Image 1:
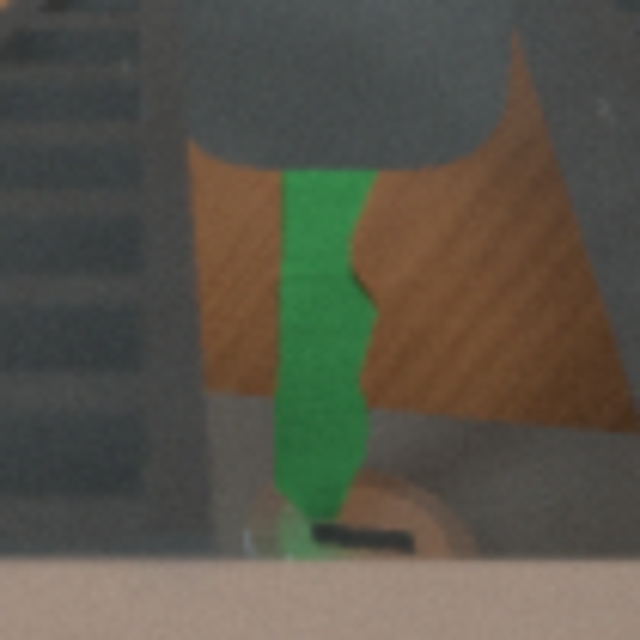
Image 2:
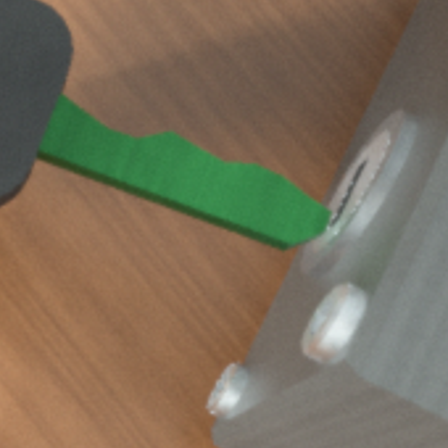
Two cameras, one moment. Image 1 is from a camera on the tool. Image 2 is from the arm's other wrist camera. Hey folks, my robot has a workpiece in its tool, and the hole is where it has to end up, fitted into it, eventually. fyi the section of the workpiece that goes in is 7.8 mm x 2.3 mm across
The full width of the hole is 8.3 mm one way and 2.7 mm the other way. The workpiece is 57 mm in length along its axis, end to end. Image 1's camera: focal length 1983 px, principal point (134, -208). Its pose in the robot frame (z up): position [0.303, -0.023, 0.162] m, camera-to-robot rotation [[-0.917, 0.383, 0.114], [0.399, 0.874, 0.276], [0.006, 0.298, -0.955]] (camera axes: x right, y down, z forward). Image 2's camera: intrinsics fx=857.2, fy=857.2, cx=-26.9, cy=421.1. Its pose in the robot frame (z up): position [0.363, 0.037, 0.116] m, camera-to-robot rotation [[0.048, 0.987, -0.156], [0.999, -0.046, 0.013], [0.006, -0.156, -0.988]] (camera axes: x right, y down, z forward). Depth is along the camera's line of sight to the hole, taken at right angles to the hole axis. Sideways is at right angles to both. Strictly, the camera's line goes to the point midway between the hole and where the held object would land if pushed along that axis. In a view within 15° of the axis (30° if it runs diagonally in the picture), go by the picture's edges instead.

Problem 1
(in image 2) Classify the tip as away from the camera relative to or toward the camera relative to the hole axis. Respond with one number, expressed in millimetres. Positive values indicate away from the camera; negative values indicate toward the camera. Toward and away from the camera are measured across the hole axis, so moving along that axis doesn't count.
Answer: 0.7
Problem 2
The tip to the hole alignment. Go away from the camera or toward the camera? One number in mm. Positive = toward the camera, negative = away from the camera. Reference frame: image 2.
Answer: 0.7
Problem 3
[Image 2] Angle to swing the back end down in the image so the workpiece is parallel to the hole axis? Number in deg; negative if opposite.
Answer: -5.1
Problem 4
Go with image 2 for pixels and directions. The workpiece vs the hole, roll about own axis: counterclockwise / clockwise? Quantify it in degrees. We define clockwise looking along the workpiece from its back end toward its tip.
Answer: 0.3° clockwise
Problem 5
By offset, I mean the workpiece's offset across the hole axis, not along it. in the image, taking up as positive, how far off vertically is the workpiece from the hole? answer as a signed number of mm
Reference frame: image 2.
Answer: -3.9 mm
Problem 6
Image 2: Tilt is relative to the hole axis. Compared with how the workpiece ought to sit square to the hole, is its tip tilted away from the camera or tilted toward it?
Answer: Away from the camera
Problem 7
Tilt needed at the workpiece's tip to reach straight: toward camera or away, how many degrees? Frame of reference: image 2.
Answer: Toward, 4.9°
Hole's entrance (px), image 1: (363, 538)
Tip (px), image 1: (322, 510)
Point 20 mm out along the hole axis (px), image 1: (403, 319)
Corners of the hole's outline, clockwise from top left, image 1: (309, 522), (412, 532), (417, 555), (312, 545)
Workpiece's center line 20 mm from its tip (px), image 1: (330, 295)
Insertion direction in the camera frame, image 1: [-0.12, 0.95, 0.30]
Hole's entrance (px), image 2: (349, 193)
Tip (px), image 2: (324, 225)
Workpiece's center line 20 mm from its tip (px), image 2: (152, 161)
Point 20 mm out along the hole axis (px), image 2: (179, 111)
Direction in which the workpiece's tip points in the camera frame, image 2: [0.93, 0.36, -0.02]
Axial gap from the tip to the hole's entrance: 0.3 mm
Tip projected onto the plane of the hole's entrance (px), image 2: (327, 226)
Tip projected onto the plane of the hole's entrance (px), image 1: (321, 514)
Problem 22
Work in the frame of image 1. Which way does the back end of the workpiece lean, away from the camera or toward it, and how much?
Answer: Toward the camera, 3.1 degrees.
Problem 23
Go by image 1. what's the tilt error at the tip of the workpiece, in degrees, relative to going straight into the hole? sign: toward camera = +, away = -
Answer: -3.1°
